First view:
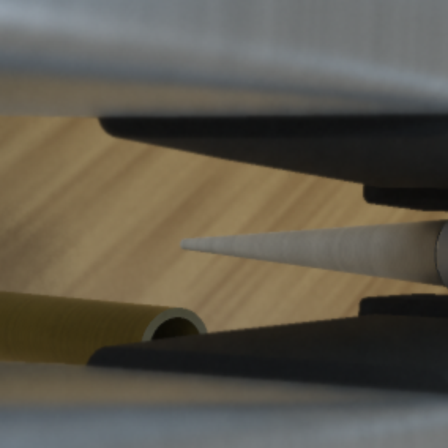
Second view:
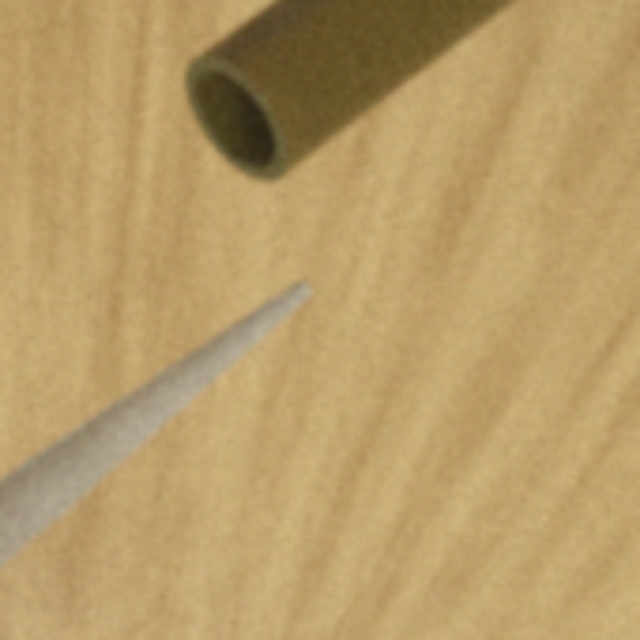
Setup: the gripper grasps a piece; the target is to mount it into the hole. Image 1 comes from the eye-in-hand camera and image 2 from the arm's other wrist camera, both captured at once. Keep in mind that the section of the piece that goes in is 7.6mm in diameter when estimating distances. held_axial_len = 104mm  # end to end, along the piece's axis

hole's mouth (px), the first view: [175, 349]
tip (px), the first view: [184, 244]
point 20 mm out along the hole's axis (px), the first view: [275, 362]
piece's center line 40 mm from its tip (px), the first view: [407, 251]
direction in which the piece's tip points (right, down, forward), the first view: [-0.80, -0.01, 0.60]
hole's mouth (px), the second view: [235, 120]
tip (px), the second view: [305, 287]
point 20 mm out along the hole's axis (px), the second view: [33, 270]
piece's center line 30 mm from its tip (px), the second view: [10, 513]
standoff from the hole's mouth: 2 mm
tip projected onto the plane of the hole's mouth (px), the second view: [320, 276]
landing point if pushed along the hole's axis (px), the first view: [177, 243]
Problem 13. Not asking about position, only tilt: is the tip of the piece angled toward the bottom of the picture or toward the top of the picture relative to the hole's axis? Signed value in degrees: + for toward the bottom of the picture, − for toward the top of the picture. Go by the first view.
0
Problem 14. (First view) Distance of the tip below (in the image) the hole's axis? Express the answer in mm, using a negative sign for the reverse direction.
-14
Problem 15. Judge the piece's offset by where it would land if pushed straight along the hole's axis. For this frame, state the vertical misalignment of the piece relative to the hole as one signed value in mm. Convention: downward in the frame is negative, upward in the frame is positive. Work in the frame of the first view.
+14 mm
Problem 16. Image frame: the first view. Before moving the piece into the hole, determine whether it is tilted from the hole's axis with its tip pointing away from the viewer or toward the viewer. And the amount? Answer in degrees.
0°
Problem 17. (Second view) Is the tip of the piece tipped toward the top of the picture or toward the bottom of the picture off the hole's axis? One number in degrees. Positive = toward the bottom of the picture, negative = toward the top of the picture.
0
